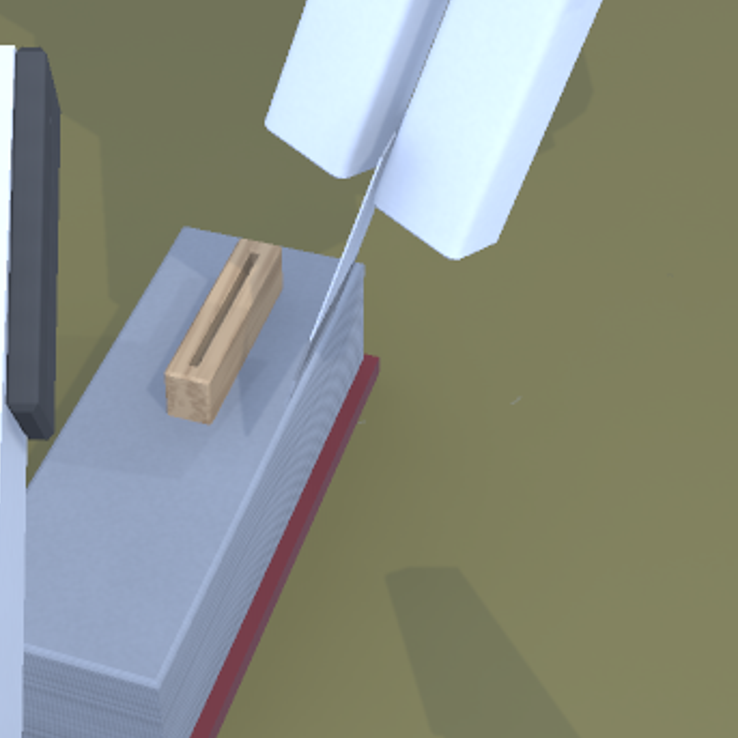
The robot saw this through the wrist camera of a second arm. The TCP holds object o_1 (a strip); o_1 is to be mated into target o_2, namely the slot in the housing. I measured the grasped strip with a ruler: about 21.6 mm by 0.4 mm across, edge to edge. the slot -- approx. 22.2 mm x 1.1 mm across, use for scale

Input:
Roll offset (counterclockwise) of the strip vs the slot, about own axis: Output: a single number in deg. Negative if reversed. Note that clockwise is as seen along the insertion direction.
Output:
2
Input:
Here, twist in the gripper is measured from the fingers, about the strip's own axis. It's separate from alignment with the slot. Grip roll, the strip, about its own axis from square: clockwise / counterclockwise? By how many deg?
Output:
counterclockwise, 24 degrees
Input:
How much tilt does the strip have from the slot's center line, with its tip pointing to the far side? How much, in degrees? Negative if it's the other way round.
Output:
-6
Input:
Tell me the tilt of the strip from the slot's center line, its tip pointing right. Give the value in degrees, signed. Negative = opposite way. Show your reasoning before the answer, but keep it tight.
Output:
Tip at (308, 360)
30 mm back along its center line: (390, 152)
If it were straight, that would be at (305, 160)
The difference has a component of 85.7 px right
At about 9.08 px/mm, that's 85.7 / 9.08 = 9.4 mm
Its upper end leans asin(9.4 / 30) = 18° that way, so its tip points left
=> -18
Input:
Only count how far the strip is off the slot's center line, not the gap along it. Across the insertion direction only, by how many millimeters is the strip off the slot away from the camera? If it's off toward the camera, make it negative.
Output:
-13.1 mm
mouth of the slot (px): (224, 306)
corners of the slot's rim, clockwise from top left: (250, 250), (258, 252), (197, 365), (188, 363)
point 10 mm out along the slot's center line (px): (222, 244)
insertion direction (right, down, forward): [0.04, 0.77, 0.63]
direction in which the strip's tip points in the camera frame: [-0.28, 0.81, 0.52]
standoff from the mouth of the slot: 2.6 mm
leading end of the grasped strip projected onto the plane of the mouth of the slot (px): (308, 376)
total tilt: 19 degrees
